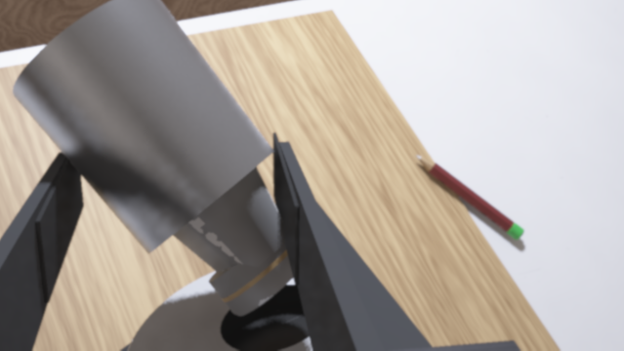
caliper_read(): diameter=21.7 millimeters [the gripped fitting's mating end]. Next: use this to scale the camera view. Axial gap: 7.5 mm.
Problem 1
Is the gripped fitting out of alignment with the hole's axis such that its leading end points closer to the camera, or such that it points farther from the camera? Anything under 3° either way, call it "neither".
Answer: Closer
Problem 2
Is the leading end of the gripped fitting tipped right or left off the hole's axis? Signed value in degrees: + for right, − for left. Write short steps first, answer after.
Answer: Leading end at (276, 281)
50 mm back along its center line: (128, 96)
If it were straight, that would be at (220, 53)
The difference has a component of 105.2 px left
At about 5.02 px/mm, that's 105.2 / 5.02 = 21.0 mm
Its back end leans asin(21.0 / 50) = 25° that way, so its leading end points right
So: 25
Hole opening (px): (274, 316)
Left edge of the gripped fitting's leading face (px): (238, 314)
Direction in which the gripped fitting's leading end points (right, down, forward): [0.63, 0.77, -0.05]
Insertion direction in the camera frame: [0.21, 0.94, 0.26]
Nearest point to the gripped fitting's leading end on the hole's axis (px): (266, 285)
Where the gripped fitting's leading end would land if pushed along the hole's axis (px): (284, 312)
